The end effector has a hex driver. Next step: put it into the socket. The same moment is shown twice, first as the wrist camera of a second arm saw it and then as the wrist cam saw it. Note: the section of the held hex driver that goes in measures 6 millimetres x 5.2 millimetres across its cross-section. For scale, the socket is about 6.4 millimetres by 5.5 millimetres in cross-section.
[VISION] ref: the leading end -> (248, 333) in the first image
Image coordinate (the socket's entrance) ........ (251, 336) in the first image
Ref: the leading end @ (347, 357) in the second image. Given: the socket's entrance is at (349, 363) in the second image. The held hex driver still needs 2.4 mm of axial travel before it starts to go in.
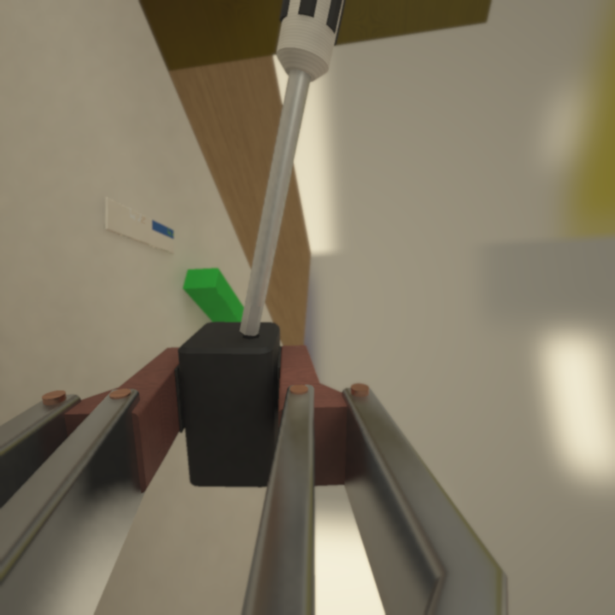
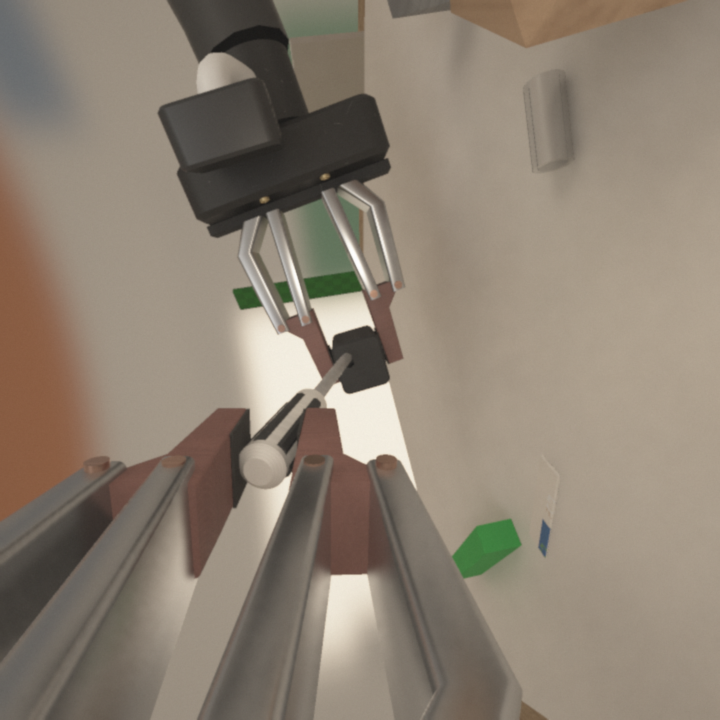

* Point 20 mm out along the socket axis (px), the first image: (248, 276)
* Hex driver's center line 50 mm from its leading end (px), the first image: (281, 170)
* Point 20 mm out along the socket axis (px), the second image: (350, 370)
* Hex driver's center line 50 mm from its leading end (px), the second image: (326, 384)
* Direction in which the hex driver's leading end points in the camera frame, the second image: [0.16, -0.25, 0.95]
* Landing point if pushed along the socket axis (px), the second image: (347, 356)
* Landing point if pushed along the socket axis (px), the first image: (249, 340)
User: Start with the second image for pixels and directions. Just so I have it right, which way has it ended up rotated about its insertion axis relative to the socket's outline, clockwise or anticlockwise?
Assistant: Clockwise
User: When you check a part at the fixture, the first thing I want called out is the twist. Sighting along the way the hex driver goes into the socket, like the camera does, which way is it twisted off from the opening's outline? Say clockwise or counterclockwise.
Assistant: clockwise
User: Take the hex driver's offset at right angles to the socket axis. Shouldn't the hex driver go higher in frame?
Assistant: No
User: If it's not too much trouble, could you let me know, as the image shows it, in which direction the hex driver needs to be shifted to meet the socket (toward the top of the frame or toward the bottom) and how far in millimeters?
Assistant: Toward the bottom of the frame, 4 mm
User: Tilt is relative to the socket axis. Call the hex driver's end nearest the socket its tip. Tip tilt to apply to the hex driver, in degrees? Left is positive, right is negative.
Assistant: +13°
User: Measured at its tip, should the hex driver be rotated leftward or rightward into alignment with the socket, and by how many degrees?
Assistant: Leftward, 13°
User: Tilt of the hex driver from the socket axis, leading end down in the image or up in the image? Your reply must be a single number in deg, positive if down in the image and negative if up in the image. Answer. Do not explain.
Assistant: -3
